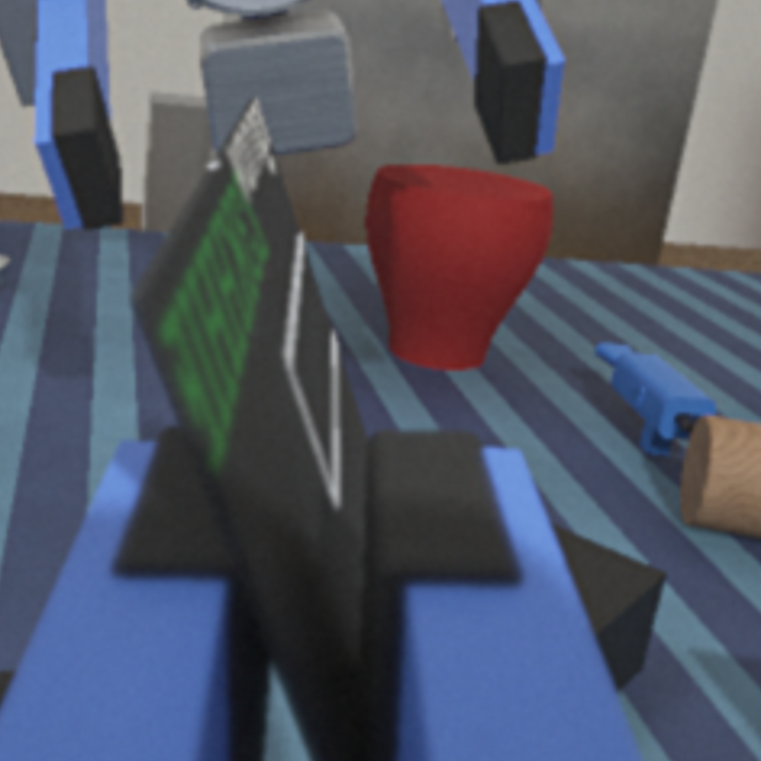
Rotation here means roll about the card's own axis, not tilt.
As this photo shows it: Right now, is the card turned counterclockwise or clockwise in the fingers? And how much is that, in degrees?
Counterclockwise, 19 degrees

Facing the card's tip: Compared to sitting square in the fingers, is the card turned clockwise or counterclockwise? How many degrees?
Clockwise, 19 degrees

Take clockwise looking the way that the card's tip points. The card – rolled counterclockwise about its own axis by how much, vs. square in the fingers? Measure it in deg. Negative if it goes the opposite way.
+19

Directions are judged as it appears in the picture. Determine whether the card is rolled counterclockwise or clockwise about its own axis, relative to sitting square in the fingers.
Counterclockwise
